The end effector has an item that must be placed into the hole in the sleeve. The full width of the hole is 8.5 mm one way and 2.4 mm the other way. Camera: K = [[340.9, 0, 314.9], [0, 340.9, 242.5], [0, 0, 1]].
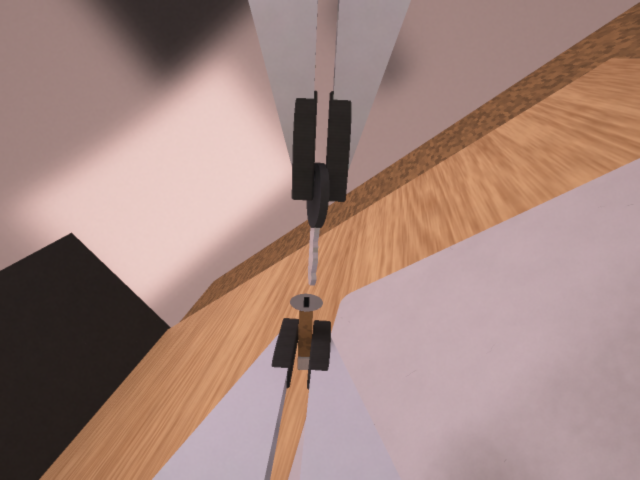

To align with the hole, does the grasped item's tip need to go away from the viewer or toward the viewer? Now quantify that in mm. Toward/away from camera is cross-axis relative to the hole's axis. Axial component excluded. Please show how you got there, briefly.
Leading end at [311, 284], hole at [306, 302]
Gap along the axis ≈ 10.5 mm
Pushed straight in, it lands at [310, 306]
Its miss has a component of 4.4 px toward the viewer
Scale that way ≈ 1.27 px/mm
Offset = 4.4 / 1.27 = 3.5 mm
=> Away, 3.5 mm
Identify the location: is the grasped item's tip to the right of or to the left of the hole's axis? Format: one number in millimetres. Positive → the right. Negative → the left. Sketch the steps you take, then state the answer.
Leading end at [311, 284], hole at [306, 302]
Gap along the axis ≈ 10.5 mm
Pushed straight in, it lands at [310, 306]
Its miss has a component of 4.5 px to the right
Scale that way ≈ 2.37 px/mm
Offset = 4.5 / 2.37 = 1.9 mm
=> +1.9
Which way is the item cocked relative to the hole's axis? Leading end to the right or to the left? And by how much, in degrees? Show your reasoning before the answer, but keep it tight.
Leading end at [311, 284]
30 mm back along its center line: [316, 210]
If it were straight, that would be at [315, 213]
The difference has a component of 1.2 px to the right
At about 2.61 px/mm, that's 1.2 / 2.61 = 0.5 mm
Its tail end leans asin(0.5 / 30) = 1° that way, so its leading end points to the left
=> Left, 1°
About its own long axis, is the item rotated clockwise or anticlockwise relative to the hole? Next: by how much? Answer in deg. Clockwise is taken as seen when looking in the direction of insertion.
Anticlockwise, 12°
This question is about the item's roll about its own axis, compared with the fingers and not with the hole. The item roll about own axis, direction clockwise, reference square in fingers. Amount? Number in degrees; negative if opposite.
-12
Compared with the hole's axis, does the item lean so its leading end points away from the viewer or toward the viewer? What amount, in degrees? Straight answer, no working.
Toward, 14°
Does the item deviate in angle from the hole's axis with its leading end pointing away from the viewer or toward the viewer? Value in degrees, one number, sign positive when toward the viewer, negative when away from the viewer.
+14
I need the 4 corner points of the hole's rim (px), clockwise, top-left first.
[303, 296], [309, 297], [309, 307], [303, 307]
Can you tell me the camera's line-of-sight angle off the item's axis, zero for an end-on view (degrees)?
75°
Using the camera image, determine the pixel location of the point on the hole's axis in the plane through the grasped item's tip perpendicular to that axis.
[307, 280]
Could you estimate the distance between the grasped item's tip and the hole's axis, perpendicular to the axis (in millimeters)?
3.9 mm
